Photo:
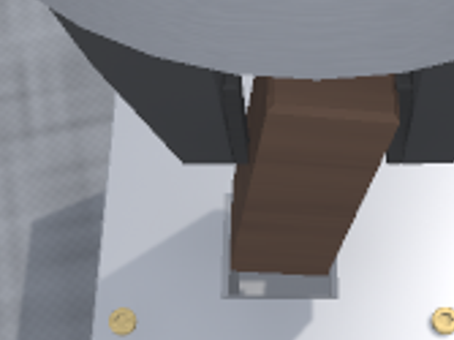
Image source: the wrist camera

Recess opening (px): (279, 244)
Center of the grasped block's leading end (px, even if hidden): (278, 230)
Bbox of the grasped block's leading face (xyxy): [234, 189, 321, 273]
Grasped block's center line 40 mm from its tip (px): (315, 117)
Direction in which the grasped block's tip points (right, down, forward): [-0.14, 0.46, 0.88]
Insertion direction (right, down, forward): [0.03, 0.44, 0.90]
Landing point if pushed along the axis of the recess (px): (279, 241)
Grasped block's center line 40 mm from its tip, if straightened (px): (268, 120)

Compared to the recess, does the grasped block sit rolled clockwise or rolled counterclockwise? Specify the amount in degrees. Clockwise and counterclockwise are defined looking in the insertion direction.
0°

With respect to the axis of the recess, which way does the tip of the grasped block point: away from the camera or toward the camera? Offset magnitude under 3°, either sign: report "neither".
neither
